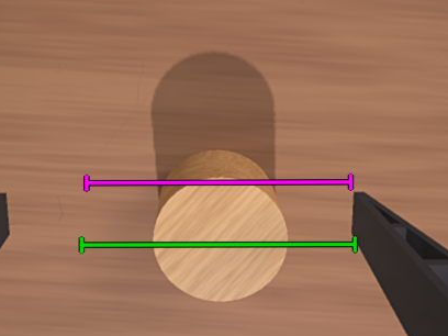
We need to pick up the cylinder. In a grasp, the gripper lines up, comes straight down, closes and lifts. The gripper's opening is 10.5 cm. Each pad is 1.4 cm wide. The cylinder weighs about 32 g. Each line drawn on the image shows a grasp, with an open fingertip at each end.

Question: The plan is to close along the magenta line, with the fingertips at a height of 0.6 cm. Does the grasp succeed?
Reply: Yes.
